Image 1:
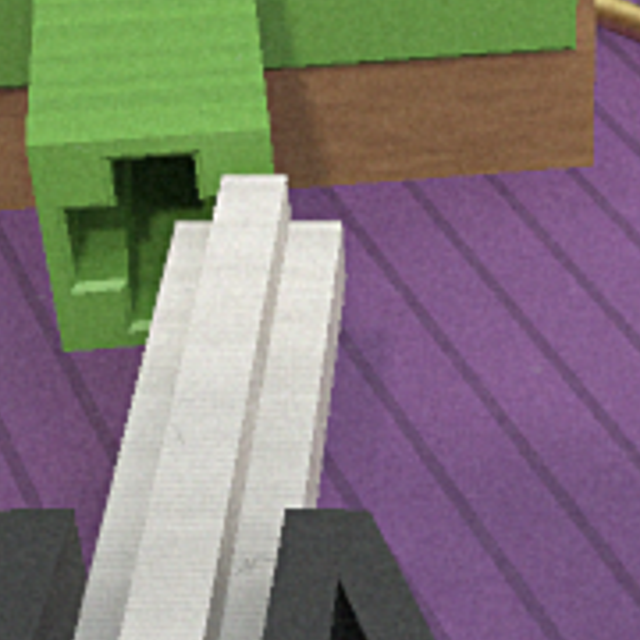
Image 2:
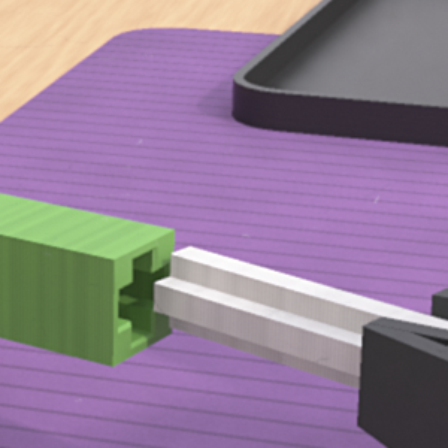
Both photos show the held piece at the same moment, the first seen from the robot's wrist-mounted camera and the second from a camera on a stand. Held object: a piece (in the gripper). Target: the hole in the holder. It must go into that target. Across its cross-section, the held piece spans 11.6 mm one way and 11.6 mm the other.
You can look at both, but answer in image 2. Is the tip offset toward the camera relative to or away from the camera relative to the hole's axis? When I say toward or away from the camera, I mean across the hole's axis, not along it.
away
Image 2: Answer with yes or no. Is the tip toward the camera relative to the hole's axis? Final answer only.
no
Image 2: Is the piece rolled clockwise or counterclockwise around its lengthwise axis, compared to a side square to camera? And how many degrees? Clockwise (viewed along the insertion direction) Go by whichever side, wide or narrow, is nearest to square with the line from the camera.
counterclockwise, 25°
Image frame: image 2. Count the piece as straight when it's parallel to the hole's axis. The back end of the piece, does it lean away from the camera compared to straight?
No
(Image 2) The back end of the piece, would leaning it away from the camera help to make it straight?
Yes
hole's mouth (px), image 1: (163, 243)
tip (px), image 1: (262, 250)
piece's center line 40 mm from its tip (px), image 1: (193, 618)
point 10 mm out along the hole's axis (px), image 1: (165, 319)
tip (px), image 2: (179, 287)
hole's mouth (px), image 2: (144, 297)
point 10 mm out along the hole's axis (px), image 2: (203, 311)
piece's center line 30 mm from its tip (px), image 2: (347, 338)
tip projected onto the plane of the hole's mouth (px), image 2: (168, 284)
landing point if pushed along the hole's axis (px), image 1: (260, 236)
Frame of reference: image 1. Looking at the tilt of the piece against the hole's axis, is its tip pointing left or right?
right
